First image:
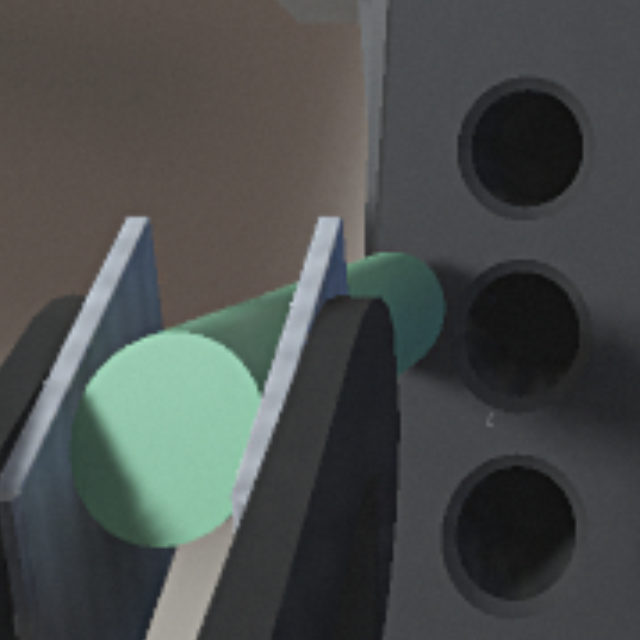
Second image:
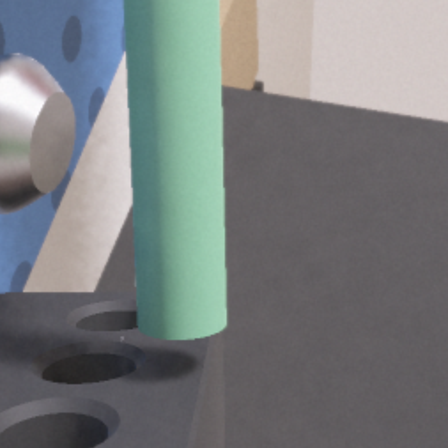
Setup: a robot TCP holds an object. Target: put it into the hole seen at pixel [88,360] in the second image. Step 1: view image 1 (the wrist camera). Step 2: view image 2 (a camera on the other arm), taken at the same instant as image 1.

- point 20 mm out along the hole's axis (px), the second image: [77, 165]
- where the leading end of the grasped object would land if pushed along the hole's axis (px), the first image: [399, 304]
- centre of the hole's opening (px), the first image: [520, 335]
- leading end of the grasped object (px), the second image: [182, 324]
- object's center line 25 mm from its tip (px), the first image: [322, 348]
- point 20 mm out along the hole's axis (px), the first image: [494, 367]
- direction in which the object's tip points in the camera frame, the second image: [0.01, 0.98, 0.20]
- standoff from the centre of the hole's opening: 4.6 mm
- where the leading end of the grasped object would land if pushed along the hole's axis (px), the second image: [183, 368]
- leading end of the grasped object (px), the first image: [389, 310]
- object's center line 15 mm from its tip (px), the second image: [177, 171]
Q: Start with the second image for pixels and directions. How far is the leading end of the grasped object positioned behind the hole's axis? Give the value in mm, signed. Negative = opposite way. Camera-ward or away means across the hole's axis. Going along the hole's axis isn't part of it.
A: -3.9
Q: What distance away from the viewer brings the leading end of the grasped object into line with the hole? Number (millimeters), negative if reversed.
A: 3.9
